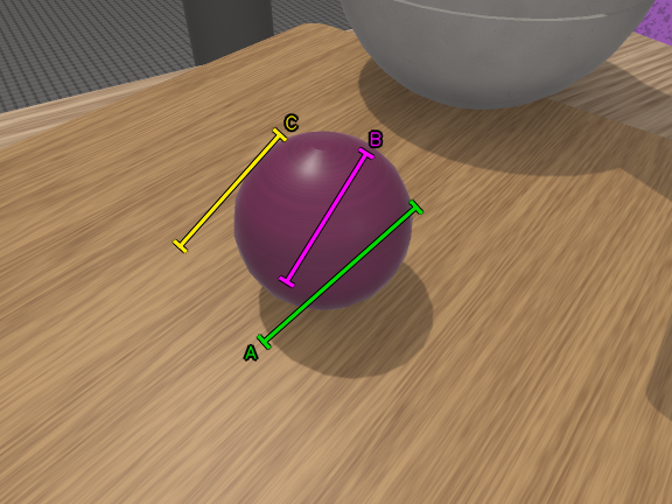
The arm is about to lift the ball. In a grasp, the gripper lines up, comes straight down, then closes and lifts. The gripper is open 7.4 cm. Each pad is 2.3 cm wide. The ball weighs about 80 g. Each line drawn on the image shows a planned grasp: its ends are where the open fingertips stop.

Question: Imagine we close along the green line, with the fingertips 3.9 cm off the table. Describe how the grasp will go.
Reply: A finger hits the ball on the way in.
